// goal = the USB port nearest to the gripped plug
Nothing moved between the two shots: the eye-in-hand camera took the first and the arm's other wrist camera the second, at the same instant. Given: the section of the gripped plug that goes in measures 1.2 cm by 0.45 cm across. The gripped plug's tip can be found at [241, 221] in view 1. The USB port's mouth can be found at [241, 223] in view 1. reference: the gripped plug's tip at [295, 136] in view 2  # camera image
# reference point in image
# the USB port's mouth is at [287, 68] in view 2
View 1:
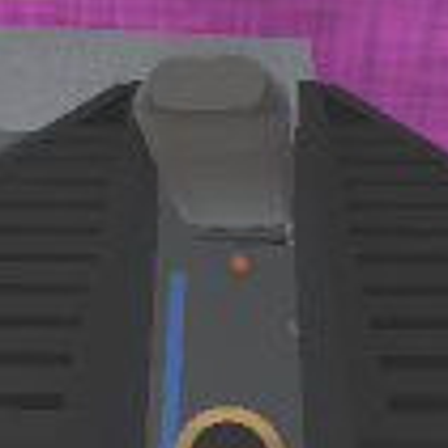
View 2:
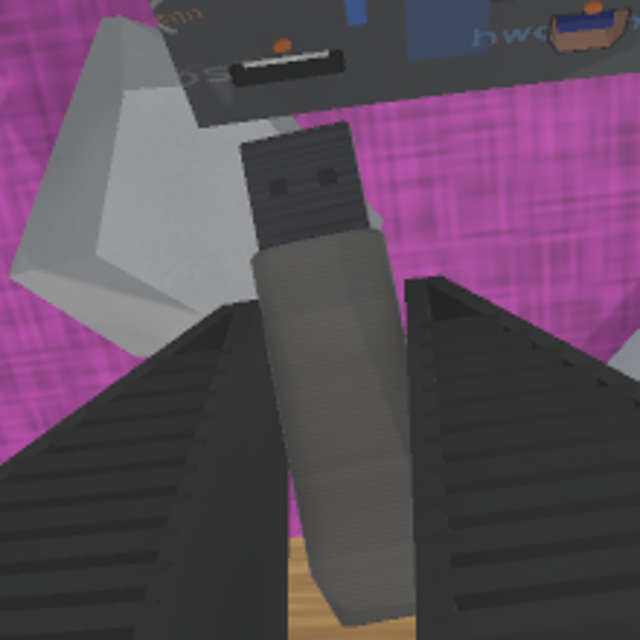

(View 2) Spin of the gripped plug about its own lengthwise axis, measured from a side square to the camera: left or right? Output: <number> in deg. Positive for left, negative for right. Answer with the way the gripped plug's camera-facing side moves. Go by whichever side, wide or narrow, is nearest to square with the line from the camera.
4

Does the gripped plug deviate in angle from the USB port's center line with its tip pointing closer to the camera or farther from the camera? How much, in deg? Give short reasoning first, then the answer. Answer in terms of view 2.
If it were straight, the gripped plug would be seen about 63° from end-on
It's seen about 75° from end-on
Its tail end leans 75 - 63 = 12° farther from the camera, so its tip points closer to the camera
So: closer, 12 degrees

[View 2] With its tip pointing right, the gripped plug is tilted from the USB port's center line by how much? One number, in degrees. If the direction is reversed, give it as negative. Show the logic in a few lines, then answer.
Tip at [295, 136]
50 mm back along its center line: [384, 594]
If it were straight, that would be at [348, 601]
The difference has a component of 38.5 px right
At about 9.9 px/mm, that's 38.5 / 9.9 = 3.9 mm
Its tail end leans asin(3.9 / 50) = 4° that way, so its tip points left
So: -4

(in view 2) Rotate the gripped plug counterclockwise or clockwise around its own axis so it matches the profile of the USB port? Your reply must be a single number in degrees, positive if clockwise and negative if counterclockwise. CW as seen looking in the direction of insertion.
3

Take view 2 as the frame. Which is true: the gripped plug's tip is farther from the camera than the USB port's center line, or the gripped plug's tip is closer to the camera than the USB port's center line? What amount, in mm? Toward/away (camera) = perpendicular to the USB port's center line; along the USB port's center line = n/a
0.0 mm
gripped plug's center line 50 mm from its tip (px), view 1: [208, 91]
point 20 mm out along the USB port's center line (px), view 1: [241, 219]
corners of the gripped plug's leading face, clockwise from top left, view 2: [238, 143], [347, 119], [351, 129], [245, 152]
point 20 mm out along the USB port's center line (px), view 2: [306, 233]
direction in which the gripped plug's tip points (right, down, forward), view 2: [-0.19, -0.98, 0.10]
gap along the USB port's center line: 8.5 mm
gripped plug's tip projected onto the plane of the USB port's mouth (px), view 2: [287, 68]
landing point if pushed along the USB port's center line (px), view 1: [241, 223]

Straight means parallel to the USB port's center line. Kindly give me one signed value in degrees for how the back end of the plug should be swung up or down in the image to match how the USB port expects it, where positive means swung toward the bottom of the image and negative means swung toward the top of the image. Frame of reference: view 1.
+12°

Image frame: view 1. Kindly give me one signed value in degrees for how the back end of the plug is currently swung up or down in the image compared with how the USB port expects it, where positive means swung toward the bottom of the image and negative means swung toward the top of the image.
-12°
